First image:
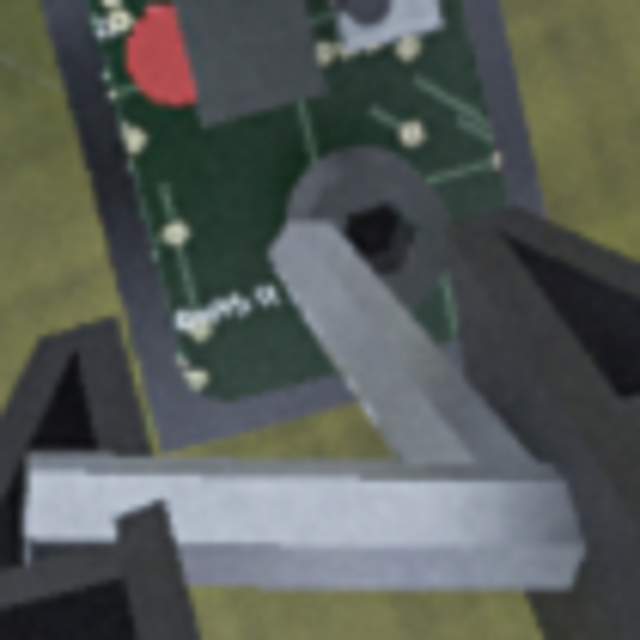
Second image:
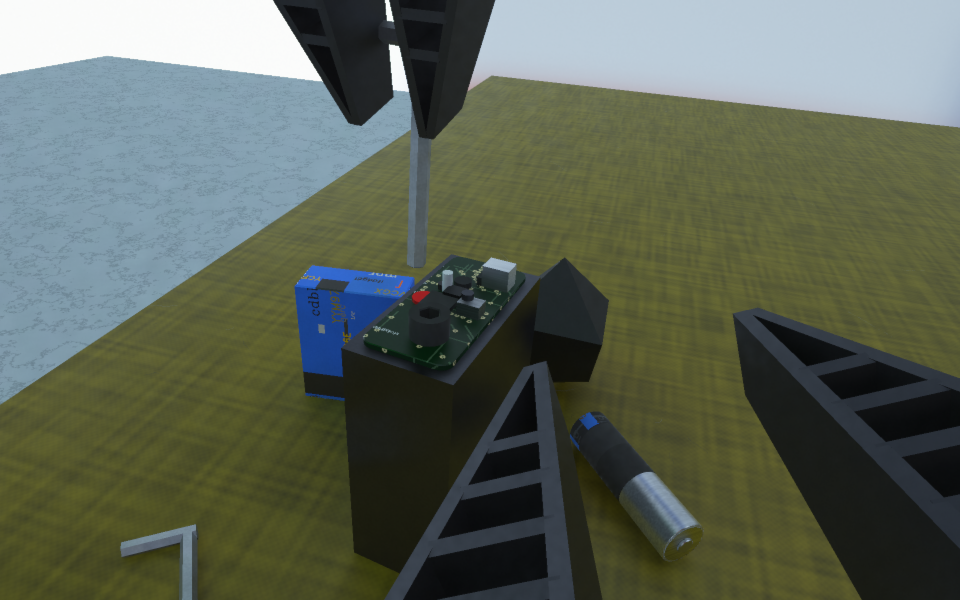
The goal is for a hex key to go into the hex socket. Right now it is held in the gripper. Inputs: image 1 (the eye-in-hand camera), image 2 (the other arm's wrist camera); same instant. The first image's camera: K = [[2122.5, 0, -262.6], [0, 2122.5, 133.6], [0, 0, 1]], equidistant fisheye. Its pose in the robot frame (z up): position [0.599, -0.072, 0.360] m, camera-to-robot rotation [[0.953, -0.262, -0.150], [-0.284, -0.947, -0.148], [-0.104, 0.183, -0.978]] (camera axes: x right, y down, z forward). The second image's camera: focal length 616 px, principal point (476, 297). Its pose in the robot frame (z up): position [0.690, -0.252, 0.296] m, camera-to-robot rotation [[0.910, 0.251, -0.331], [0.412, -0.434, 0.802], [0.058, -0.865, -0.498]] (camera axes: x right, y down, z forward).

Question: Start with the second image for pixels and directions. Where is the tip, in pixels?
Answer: (416, 264)
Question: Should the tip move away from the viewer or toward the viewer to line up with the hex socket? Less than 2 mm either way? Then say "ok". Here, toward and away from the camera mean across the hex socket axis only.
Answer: Toward
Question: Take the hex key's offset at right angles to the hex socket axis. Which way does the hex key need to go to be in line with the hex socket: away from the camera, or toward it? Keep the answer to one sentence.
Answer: It needs to go toward the camera.
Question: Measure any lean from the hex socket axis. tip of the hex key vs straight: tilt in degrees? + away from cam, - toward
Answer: -2°
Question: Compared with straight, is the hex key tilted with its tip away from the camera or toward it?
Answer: It's tilted with its tip toward the camera.
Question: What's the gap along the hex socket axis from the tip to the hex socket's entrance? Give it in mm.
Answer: 11.9 mm
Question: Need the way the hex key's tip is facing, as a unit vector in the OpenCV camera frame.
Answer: [-0.08, 0.88, 0.46]
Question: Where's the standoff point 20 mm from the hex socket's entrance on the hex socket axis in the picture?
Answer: (431, 249)
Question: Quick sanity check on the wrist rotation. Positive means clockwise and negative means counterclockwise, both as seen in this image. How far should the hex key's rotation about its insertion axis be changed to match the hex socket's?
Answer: -17°
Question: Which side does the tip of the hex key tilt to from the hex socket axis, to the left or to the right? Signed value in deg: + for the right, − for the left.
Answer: -1
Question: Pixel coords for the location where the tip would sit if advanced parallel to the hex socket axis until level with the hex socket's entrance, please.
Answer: (416, 300)
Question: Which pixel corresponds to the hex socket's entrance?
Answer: (429, 312)
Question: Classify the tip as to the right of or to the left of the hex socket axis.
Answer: Left
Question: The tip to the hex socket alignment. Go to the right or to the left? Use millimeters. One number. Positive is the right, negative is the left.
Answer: 4.0
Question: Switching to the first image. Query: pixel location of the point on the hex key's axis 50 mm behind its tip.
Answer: (458, 458)
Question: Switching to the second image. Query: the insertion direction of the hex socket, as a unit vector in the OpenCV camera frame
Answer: [-0.06, 0.87, 0.50]
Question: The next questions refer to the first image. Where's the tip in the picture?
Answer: (306, 254)
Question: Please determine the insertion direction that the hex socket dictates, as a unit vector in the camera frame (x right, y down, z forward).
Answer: [0.10, -0.18, 0.98]
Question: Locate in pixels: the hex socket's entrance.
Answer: (378, 243)
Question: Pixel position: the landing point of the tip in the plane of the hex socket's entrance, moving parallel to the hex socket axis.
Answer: (282, 216)
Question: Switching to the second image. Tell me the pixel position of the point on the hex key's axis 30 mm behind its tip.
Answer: (420, 162)
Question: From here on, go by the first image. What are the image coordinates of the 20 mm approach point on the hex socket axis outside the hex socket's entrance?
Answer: (433, 312)
